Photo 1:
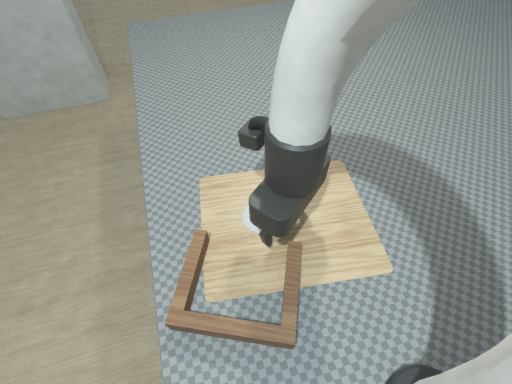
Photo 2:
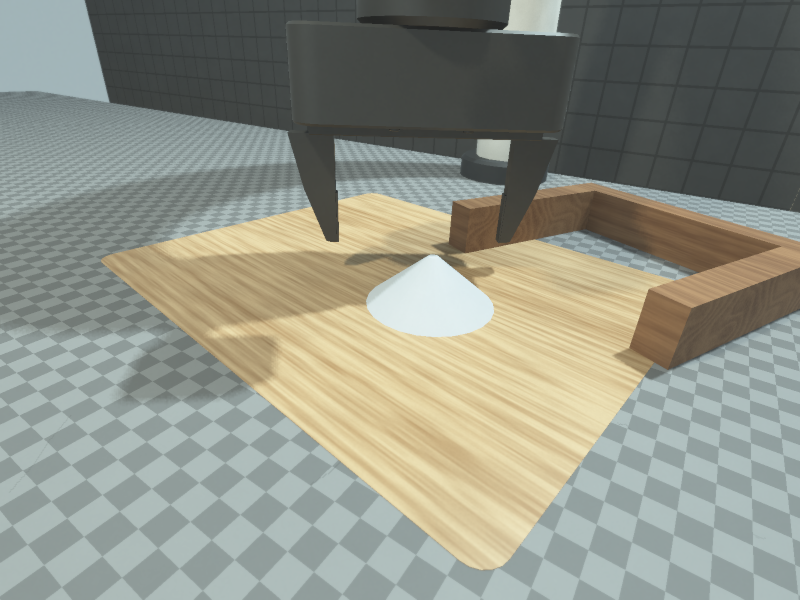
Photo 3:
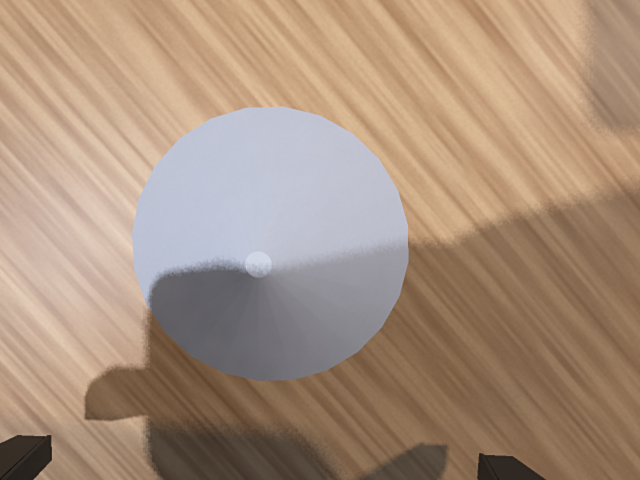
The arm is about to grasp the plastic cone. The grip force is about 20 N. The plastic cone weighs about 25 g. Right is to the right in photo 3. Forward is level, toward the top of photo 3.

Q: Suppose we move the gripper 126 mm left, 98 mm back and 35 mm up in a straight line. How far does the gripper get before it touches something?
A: All the way
